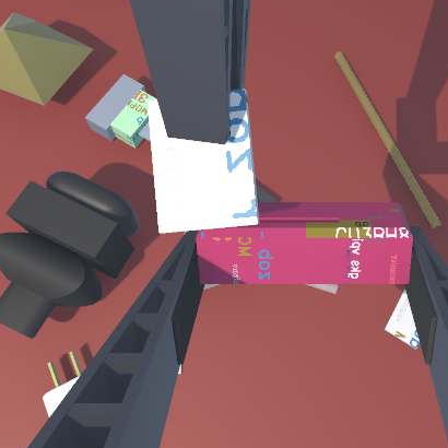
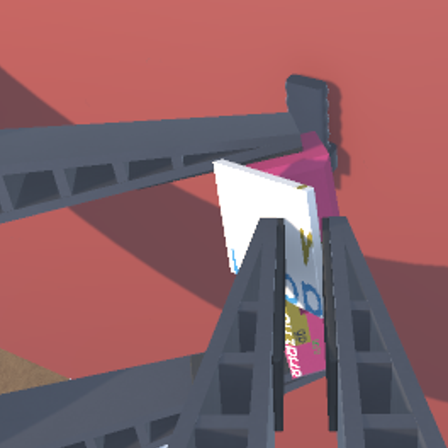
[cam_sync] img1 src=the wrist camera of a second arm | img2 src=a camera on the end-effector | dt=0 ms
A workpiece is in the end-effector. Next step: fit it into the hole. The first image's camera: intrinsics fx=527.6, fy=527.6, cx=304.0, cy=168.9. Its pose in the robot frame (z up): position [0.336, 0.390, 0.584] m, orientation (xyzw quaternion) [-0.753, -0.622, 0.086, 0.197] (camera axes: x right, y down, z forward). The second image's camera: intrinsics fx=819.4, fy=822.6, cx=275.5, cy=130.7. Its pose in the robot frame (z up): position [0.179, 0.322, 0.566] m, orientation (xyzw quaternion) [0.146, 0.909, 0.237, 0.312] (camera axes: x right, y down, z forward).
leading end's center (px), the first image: [209, 228]
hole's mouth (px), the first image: [293, 220]
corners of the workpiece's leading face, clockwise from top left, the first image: [158, 233], [162, 232], [259, 223], [257, 224]
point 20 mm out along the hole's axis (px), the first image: [292, 149]
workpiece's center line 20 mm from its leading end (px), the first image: [201, 144]
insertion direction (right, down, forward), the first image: [0.00, 0.92, 0.40]
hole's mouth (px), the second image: [296, 268]
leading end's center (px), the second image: [226, 215]
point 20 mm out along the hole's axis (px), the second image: [316, 319]
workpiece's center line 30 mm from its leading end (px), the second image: [311, 251]
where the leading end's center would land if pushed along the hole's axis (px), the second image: [223, 205]
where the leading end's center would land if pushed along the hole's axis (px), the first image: [210, 245]
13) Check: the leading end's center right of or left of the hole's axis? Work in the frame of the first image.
left
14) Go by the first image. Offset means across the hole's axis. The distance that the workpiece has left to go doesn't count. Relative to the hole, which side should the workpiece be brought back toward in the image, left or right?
Right
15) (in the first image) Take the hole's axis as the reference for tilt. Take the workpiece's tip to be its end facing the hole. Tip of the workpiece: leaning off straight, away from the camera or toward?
Toward
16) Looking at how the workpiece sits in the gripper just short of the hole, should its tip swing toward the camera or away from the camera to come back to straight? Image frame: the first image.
Its tip should swing 26° away from the camera.
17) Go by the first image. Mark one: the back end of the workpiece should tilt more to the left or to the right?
right
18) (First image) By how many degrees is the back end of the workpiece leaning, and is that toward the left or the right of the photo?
3°, toward the left.
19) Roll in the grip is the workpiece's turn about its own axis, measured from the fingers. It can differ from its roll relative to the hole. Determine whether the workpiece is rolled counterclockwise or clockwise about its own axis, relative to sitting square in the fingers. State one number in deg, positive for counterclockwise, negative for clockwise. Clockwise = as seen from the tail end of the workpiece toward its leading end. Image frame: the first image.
+8
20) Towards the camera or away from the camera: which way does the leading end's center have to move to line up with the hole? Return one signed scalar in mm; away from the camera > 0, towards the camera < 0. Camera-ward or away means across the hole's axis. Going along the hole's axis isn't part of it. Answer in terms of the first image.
+10.4
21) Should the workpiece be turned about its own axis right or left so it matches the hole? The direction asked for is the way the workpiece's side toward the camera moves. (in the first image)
right
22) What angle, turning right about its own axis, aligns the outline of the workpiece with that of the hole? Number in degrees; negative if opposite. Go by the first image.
+6
